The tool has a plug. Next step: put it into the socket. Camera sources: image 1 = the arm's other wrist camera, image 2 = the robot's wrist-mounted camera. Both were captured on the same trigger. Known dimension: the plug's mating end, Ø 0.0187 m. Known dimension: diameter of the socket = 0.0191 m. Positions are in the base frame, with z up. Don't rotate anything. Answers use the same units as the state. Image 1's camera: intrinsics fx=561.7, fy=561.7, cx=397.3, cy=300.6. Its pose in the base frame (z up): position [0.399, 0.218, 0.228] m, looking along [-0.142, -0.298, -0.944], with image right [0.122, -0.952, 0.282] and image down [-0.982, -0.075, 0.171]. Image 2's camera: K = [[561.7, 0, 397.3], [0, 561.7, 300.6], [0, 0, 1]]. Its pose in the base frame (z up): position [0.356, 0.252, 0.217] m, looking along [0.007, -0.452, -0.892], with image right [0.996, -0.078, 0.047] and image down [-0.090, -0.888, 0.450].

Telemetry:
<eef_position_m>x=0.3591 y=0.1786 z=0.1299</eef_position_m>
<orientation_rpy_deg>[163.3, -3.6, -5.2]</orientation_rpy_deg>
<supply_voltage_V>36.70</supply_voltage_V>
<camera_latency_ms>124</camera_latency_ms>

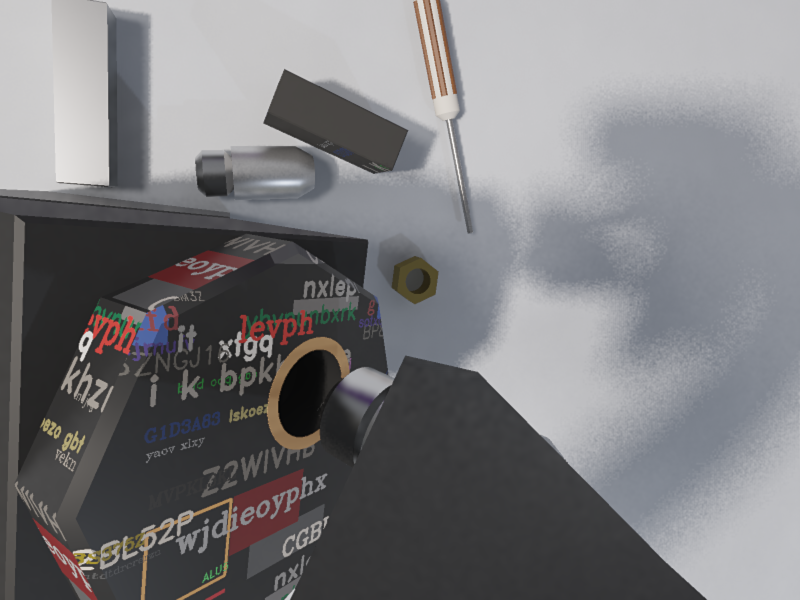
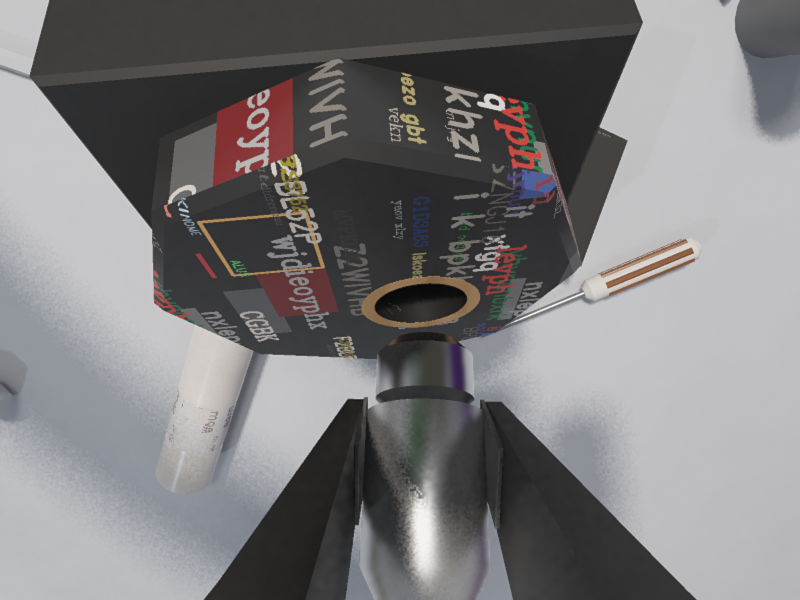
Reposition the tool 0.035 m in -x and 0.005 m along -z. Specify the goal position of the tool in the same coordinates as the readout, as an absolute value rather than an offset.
x=0.3241 y=0.1786 z=0.1249
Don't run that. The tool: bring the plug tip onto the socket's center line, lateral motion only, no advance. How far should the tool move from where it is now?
x=0.0001 y=0.0000 z=0.0000
